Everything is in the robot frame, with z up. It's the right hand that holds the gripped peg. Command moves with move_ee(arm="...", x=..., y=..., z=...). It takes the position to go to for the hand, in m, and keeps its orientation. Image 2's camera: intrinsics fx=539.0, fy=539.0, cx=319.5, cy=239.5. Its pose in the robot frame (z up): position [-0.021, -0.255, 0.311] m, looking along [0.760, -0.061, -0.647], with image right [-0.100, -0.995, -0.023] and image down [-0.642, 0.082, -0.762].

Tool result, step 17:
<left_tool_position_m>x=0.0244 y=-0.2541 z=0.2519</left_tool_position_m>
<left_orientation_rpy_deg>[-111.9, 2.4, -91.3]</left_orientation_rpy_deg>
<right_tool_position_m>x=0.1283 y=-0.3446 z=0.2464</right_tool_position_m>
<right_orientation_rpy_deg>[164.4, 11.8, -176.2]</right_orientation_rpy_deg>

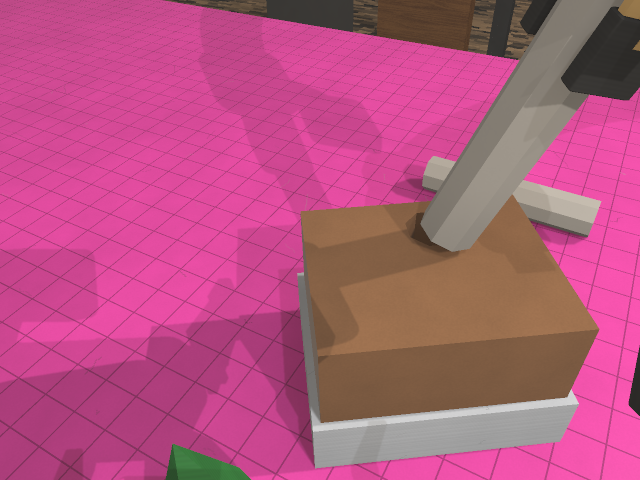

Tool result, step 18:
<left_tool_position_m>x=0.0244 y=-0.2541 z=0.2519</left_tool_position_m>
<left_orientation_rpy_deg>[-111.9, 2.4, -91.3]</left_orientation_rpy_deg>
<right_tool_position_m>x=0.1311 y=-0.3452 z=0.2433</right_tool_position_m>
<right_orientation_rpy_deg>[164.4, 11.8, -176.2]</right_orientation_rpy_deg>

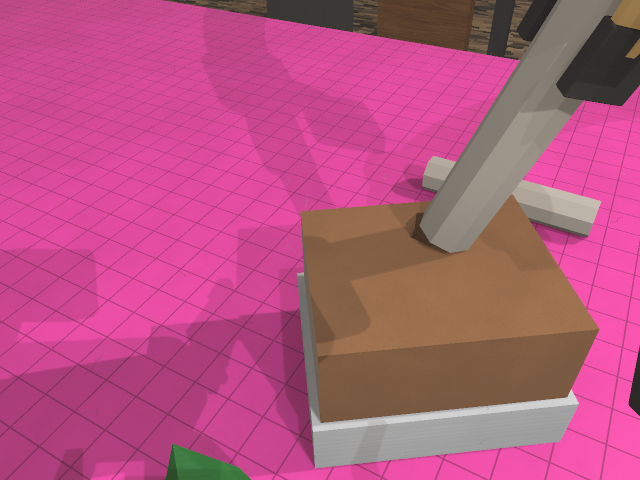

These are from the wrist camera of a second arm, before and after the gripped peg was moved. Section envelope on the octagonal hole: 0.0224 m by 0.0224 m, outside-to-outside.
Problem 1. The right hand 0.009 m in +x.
move_ee(arm="right", x=0.1401, y=-0.3452, z=0.2433)
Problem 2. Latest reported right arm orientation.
[164.4, 11.8, -176.2]
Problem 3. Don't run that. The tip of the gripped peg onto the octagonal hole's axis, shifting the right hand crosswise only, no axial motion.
move_ee(arm="right", x=0.1387, y=-0.3425, z=0.2433)
